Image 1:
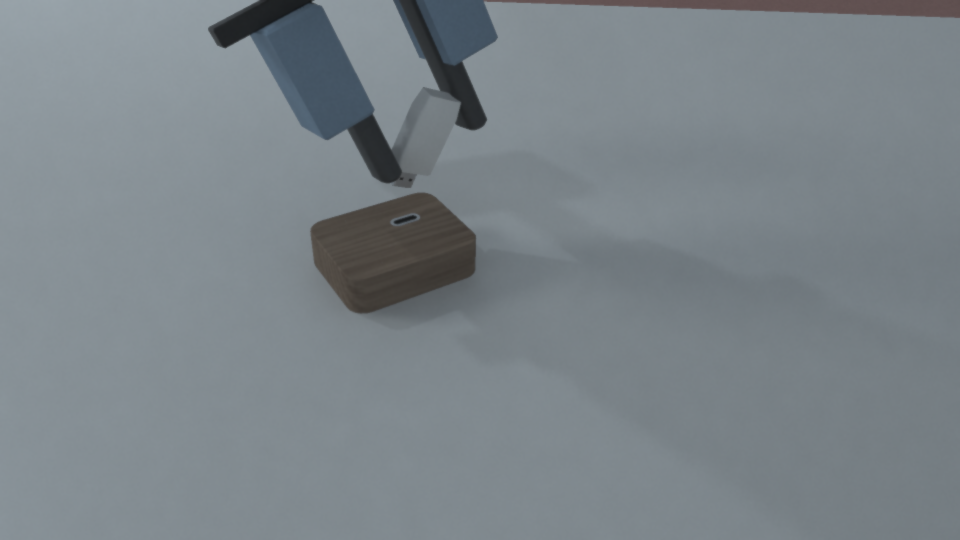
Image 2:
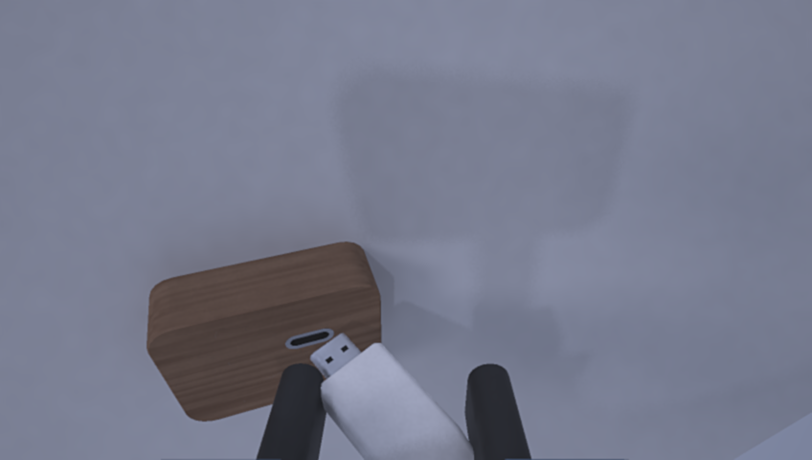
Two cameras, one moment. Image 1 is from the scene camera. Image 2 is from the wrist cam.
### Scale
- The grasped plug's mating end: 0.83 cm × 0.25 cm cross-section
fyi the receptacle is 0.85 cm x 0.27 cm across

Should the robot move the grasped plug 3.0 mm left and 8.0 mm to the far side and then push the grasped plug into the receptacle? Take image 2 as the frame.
Not yet. Tilt the grasped plug's tail end 24° left and 7° to the near side, pivoting on its tip. Then make that move, and guide it straight in.
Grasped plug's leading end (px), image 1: (400, 185)
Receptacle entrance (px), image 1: (405, 219)
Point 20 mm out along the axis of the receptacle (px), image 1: (403, 167)
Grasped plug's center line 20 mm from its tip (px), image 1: (424, 134)
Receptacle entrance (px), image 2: (309, 338)
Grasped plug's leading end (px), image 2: (326, 345)
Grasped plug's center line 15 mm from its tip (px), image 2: (376, 402)
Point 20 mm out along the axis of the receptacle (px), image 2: (329, 423)
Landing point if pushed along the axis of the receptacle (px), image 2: (318, 312)
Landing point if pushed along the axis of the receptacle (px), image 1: (401, 206)
